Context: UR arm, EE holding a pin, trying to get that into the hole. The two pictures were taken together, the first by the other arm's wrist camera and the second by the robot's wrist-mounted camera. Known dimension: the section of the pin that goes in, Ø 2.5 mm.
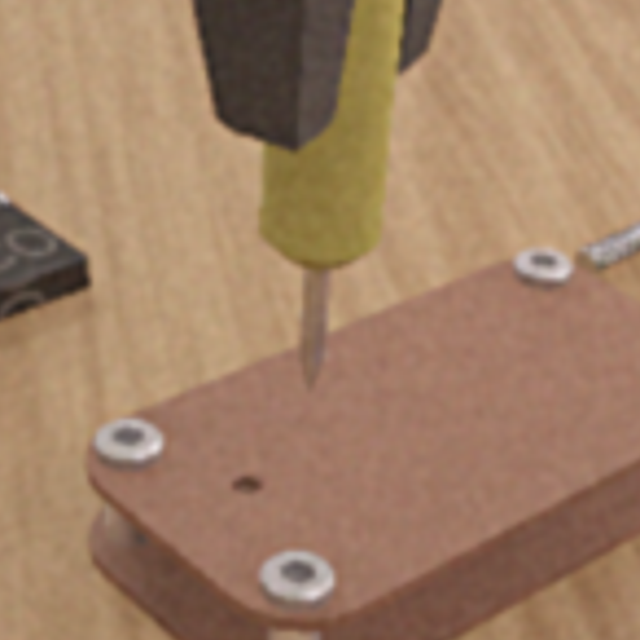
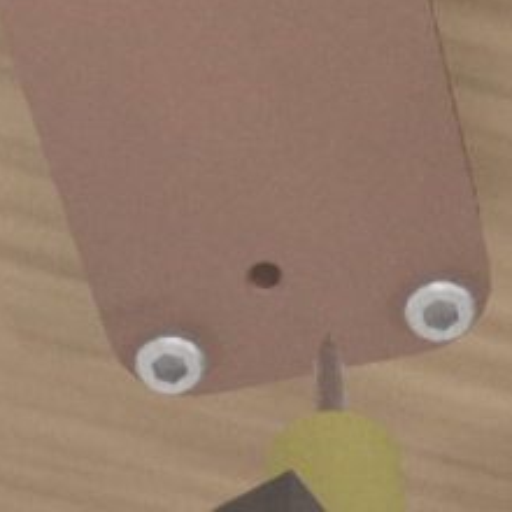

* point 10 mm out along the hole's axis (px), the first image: [249, 398]

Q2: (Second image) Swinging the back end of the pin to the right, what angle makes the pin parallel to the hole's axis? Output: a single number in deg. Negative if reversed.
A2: 0.0

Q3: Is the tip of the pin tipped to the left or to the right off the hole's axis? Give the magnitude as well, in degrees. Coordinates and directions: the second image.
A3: 0.0°
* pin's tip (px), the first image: [309, 391]
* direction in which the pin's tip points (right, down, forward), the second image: [0.00, -0.39, 0.92]
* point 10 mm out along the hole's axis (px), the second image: [264, 343]
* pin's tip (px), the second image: [327, 335]
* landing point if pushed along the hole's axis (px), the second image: [324, 247]
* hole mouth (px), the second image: [265, 278]
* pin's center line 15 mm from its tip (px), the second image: [332, 453]
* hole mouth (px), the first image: [246, 482]
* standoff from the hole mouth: 13.4 mm
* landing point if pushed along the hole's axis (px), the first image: [302, 506]
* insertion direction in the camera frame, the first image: [-0.05, 0.75, 0.66]

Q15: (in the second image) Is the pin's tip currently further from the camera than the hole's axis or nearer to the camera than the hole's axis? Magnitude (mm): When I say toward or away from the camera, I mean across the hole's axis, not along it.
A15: nearer, 3.4 mm

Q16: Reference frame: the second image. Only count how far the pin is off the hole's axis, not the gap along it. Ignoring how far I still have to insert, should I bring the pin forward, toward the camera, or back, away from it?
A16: I should bring it back.
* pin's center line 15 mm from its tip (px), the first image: [319, 246]

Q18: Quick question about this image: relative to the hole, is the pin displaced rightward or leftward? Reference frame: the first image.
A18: It's displaced rightward.

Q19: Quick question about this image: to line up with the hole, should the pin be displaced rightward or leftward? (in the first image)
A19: It should be displaced leftward.
